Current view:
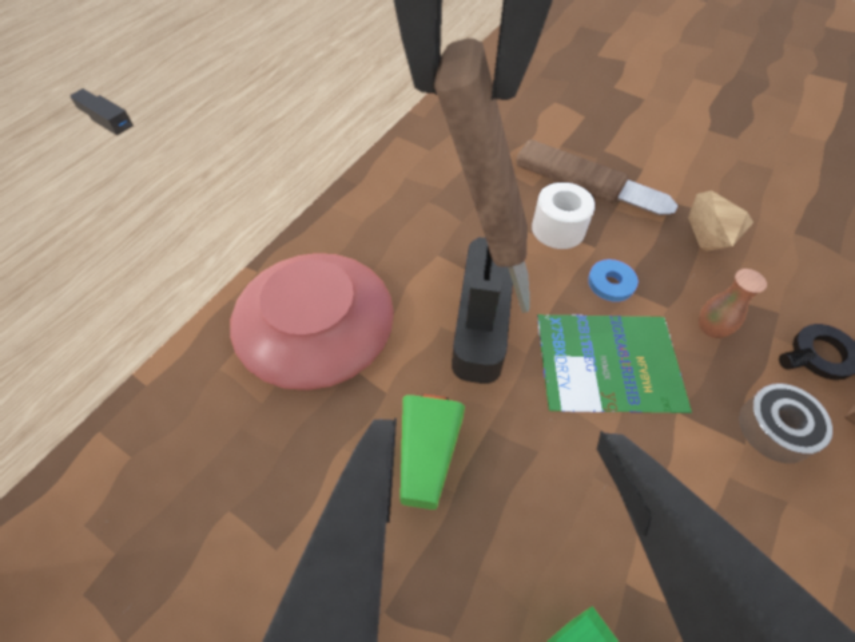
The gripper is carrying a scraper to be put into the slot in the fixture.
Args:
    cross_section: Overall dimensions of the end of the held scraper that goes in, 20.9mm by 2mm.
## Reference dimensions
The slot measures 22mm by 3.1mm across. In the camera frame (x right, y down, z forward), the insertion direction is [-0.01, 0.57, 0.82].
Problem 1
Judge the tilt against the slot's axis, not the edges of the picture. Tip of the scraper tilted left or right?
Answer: Right
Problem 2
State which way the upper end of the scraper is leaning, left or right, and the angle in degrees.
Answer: Left, 19 degrees
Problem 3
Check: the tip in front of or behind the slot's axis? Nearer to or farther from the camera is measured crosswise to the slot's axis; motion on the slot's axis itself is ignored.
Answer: In front
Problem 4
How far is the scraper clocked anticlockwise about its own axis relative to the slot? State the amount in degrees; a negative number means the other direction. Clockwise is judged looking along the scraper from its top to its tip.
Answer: 1
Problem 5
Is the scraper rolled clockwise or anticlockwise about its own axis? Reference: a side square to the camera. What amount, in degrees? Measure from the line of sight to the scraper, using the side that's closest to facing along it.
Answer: 14 degrees clockwise
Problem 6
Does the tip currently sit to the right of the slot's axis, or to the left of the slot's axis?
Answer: Right
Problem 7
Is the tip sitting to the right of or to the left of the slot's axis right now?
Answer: Right
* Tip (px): (528, 304)
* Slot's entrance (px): (488, 263)
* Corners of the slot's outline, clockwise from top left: (487, 246), (493, 247), (489, 280), (483, 279)
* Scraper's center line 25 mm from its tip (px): (517, 267)
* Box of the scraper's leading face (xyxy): [527, 296, 529, 311]
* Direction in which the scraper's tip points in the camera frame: [0.31, 0.58, 0.75]
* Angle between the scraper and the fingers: 19 degrees
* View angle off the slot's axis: 40 degrees
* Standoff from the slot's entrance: 13.9 mm
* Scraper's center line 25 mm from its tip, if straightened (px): (538, 268)
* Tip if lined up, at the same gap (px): (491, 244)
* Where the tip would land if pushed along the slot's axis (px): (523, 321)
